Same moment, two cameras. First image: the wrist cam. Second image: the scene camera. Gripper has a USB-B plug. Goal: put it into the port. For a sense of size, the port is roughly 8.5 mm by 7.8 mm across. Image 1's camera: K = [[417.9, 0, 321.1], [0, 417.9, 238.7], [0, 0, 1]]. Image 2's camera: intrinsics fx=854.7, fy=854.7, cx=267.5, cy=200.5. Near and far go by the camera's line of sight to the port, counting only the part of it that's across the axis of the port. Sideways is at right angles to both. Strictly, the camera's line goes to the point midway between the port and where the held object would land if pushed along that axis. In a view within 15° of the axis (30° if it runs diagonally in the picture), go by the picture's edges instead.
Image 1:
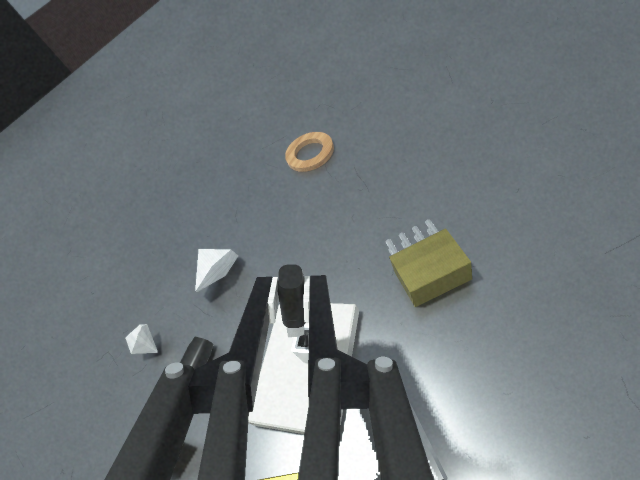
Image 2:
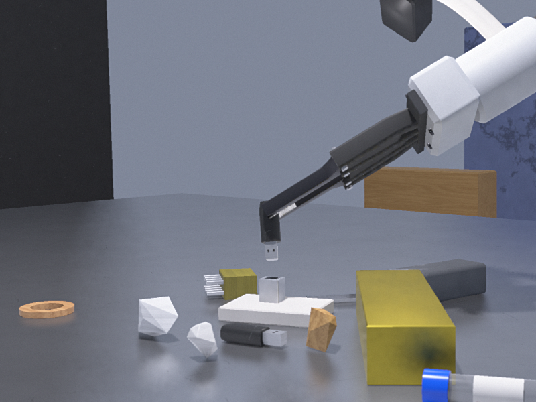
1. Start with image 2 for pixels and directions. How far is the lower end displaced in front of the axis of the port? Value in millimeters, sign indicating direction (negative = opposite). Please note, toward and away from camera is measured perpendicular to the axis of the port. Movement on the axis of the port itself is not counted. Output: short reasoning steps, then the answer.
Image 2: lower end at (272, 259), port at (271, 278)
Image 1: lower end at (296, 329), port at (306, 338)
Let g be the gap along the axis, d the offset away from image 2's camera, and s the offset to the right in image 2
s ≈ 0.6 mm
In image 2 it looks 12.2 mm out along the axis: 0.98 g + 0.18 d = 12.2
In image 1 it looks -0.7 mm across the axis (right is positive): 0.87 d - 0.49 s = -0.7
Solving: g = 12.5 mm, d = -0.5 mm
=> 0.5
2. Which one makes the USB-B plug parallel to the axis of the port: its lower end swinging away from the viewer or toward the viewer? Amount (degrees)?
Away, 18 degrees
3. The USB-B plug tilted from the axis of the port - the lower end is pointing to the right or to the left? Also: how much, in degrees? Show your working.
Lower end at (272, 259)
20 mm back along its center line: (270, 230)
If it were straight, that would be at (271, 230)
The difference has a component of 1.4 px to the left
At about 1.49 px/mm, that's 1.4 / 1.49 = 0.9 mm
Its back end leans asin(0.9 / 20) = 3° that way, so its lower end points to the right
=> Right, 3 degrees
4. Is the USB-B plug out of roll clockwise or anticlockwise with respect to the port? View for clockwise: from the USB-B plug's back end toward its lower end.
Anticlockwise
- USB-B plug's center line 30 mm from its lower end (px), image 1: (291, 290)
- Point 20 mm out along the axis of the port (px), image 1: (291, 321)
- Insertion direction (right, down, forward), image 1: [0.31, 0.56, 0.77]
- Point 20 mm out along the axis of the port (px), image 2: (271, 248)
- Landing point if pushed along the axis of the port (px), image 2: (272, 278)
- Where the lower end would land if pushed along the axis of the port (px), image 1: (305, 339)
